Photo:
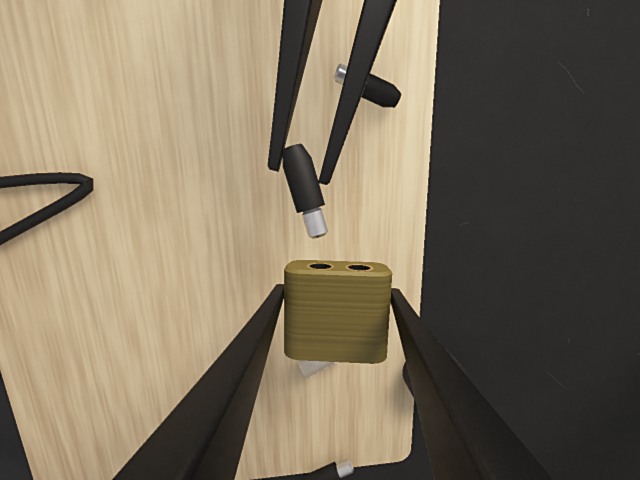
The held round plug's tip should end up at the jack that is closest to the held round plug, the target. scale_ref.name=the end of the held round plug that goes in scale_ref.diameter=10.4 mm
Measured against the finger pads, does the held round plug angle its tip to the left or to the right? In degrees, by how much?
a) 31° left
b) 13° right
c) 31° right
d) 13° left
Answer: c
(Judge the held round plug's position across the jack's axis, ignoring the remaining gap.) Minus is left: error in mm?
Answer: -1 mm
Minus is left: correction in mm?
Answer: 1 mm
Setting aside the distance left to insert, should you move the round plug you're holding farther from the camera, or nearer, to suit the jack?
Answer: Nearer
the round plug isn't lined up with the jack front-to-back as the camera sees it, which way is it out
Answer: back, away from the camera
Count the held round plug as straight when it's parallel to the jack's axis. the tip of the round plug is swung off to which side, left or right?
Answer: right
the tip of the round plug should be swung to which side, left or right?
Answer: left
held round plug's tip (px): (319, 236)
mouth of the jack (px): (320, 266)
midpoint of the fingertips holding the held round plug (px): (298, 177)
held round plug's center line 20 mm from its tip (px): (307, 196)
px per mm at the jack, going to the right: 2.1
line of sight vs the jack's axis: 75°
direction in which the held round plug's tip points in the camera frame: [0.28, 0.95, 0.16]
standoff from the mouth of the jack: 14 mm
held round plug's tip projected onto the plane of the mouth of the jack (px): (318, 264)
